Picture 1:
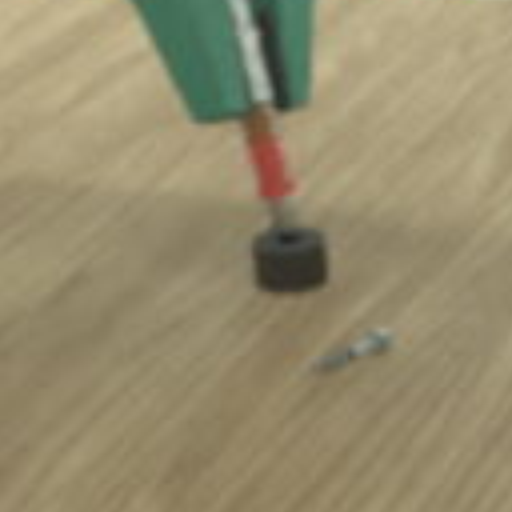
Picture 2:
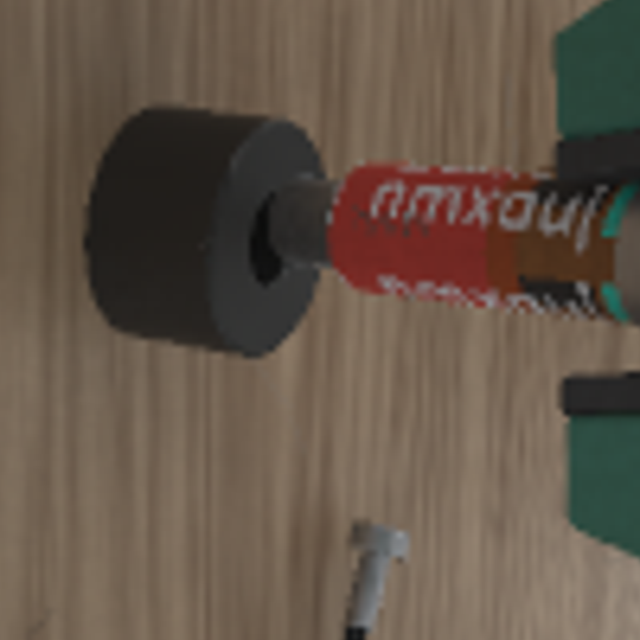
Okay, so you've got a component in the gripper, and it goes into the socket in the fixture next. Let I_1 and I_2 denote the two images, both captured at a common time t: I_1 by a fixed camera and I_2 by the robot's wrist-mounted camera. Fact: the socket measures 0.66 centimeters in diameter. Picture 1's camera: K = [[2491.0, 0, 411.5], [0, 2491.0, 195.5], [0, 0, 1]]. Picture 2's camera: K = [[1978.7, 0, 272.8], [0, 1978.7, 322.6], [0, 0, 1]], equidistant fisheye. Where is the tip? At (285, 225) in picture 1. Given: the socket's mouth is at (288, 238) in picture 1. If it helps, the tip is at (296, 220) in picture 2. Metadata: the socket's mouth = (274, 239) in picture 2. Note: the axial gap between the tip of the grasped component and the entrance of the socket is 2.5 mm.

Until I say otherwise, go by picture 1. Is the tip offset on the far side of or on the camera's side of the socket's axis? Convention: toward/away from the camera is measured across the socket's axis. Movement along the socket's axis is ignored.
far side

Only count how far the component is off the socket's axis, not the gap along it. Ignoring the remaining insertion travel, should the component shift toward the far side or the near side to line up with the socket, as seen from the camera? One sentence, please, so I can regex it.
It should shift toward the near side.

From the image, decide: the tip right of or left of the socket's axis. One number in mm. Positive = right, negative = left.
-0.4

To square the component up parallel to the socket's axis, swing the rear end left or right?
right

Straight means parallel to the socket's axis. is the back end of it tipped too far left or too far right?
left

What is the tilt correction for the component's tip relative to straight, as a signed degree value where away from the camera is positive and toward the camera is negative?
+11°

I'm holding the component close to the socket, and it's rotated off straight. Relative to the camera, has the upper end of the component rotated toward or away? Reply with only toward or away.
away
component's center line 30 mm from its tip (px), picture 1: (253, 102)
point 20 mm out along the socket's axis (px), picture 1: (283, 158)
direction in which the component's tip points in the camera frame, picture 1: [0.25, 0.96, 0.15]
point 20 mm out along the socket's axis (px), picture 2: (528, 278)
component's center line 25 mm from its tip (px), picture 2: (584, 247)
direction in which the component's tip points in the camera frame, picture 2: [-0.72, -0.10, 0.69]
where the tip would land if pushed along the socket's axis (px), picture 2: (265, 216)
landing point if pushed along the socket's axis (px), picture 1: (286, 235)
